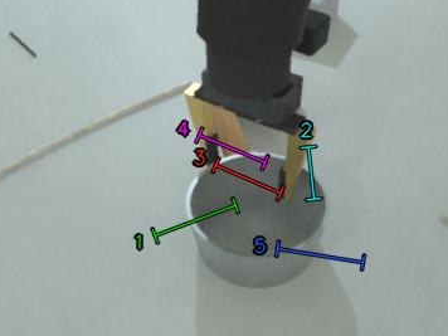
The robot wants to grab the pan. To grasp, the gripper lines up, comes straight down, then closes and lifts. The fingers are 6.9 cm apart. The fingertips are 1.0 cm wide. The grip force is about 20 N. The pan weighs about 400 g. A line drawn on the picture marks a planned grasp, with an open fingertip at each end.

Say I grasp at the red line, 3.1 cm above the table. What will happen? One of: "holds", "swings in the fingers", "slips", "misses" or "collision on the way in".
swings in the fingers
